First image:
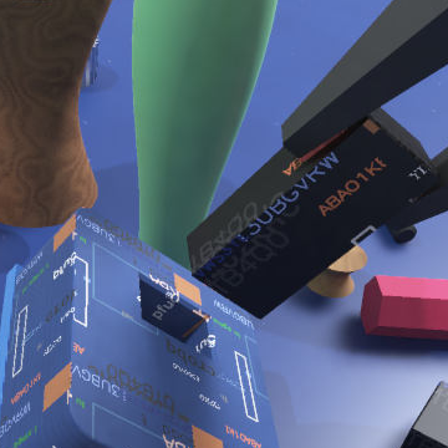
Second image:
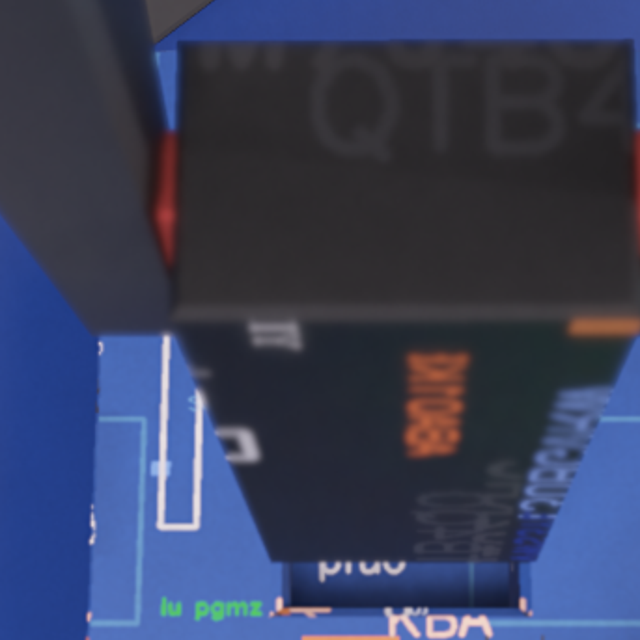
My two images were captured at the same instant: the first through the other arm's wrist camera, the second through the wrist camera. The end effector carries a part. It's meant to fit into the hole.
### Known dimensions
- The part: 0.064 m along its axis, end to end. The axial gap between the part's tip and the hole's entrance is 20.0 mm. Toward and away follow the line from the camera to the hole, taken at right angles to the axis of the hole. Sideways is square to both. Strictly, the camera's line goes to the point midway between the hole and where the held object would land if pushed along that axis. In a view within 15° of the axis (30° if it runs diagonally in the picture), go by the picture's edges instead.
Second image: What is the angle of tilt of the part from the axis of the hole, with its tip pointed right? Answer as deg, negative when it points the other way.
0.4

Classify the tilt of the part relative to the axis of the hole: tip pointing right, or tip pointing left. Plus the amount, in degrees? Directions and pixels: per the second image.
Right, 0.4 degrees

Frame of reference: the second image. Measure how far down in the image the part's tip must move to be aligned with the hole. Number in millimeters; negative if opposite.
0.0

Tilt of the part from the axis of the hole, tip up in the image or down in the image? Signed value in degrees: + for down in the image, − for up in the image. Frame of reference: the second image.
0.0
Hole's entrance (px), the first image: (178, 317)
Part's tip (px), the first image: (222, 279)
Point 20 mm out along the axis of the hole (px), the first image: (222, 279)
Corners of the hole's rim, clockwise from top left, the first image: (141, 276), (208, 317), (215, 359), (144, 317)
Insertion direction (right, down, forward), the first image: [-0.59, 0.57, 0.58]
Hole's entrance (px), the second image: (400, 528)
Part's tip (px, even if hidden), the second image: (403, 481)
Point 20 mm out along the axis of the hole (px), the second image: (402, 481)
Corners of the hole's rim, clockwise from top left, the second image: (282, 452), (518, 452), (521, 606), (280, 606)
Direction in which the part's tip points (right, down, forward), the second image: [0.01, 0.17, 0.99]
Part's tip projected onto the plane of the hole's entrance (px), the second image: (401, 528)
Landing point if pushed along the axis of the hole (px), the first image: (178, 317)
